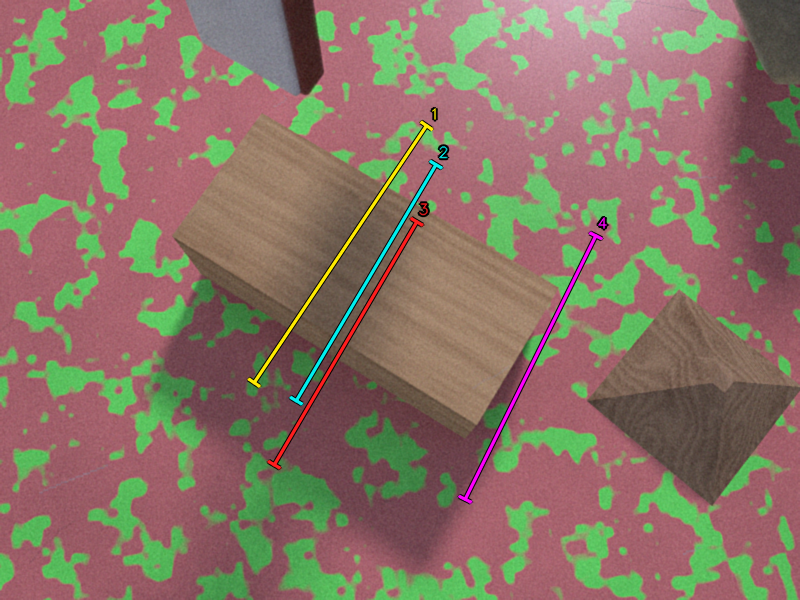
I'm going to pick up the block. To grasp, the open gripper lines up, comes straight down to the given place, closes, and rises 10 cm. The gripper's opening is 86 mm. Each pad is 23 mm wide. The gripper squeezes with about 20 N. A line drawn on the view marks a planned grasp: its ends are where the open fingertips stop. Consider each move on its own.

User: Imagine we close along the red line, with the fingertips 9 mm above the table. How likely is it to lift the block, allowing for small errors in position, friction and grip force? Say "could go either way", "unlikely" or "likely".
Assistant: likely

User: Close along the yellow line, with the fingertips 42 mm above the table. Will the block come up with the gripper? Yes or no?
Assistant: No

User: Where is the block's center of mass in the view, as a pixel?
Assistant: (366, 280)
